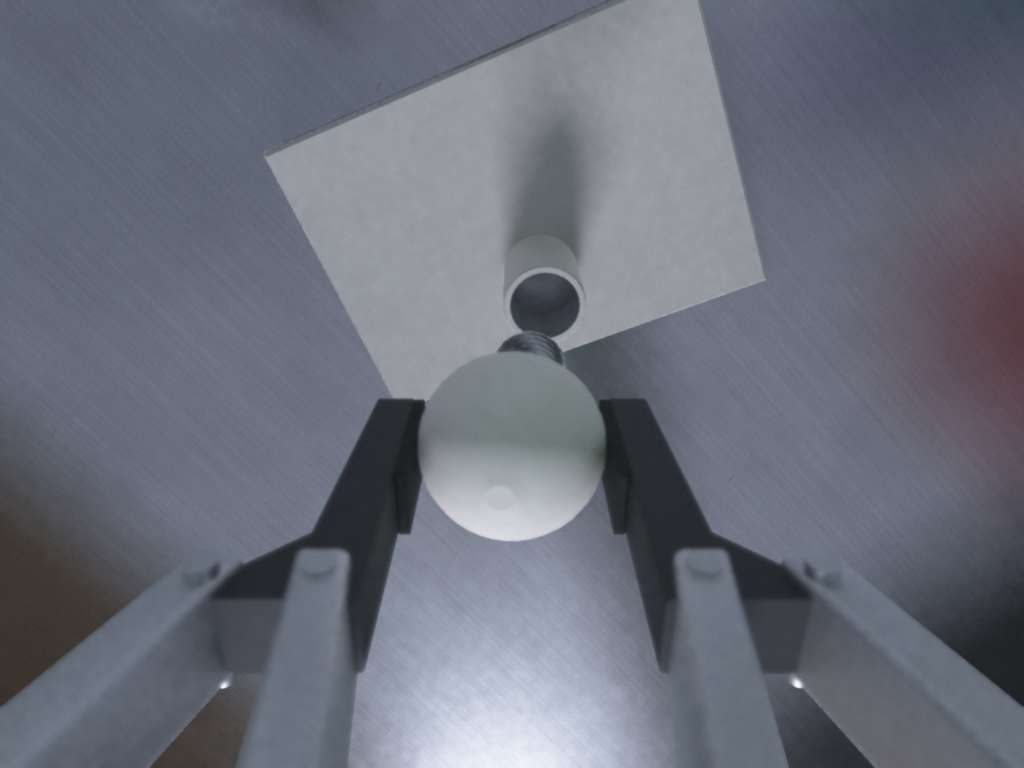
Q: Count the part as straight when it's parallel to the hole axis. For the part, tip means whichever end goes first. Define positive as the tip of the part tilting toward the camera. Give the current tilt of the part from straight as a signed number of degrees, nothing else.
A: -1.8
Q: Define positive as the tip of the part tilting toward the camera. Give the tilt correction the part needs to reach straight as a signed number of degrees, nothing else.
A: 1.8
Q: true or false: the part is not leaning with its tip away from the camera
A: false
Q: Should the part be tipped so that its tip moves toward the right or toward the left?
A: Its tip should move toward the left.
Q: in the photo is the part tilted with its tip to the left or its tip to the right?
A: right
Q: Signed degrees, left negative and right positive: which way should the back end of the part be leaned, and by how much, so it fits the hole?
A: +6.5°
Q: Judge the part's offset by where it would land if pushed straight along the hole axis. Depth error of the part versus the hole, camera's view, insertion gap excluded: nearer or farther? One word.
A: farther
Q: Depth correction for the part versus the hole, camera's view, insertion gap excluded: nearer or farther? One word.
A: nearer
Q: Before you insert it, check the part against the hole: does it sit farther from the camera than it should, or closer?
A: Farther
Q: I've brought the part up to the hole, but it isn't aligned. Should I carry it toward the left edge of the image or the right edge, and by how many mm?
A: The right edge, 4.8 mm
